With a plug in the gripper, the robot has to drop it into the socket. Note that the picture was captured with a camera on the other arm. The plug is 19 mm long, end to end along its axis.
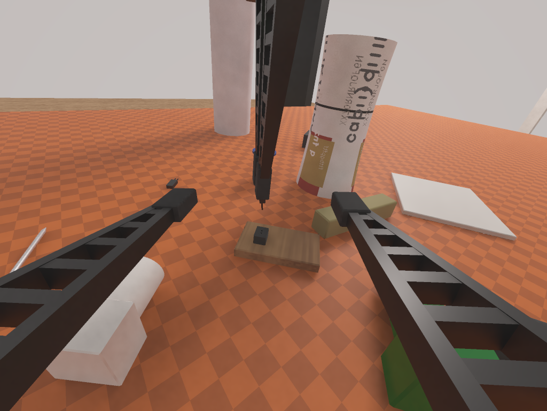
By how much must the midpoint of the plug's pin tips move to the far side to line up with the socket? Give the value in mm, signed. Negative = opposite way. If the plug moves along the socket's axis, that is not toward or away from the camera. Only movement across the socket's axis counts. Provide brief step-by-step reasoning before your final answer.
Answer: Tip at (262, 208), socket at (261, 231)
Gap along the axis ≈ 18.7 mm
Pushed straight in, it lands at (260, 231)
Its miss has a component of 0.2 px to the far side
Scale that way ≈ 0.94 px/mm
Offset = 0.2 / 0.94 = 0.2 mm
Answer: -0.2
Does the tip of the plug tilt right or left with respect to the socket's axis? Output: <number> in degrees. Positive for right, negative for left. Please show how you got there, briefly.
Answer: Tip at (262, 208)
10 mm back along its center line: (261, 194)
If it were straight, that would be at (263, 194)
The difference has a component of 1.3 px left
At about 1.64 px/mm, that's 1.3 / 1.64 = 0.8 mm
Its top leans asin(0.8 / 10) = 5° that way, so its tip points right
Answer: +5
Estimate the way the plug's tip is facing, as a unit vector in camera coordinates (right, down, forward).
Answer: [-0.02, 0.84, 0.54]
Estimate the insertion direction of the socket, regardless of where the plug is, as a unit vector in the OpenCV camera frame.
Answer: [-0.10, 0.84, 0.54]
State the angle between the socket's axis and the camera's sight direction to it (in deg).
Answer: 51
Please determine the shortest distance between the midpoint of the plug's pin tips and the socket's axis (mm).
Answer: 1.0
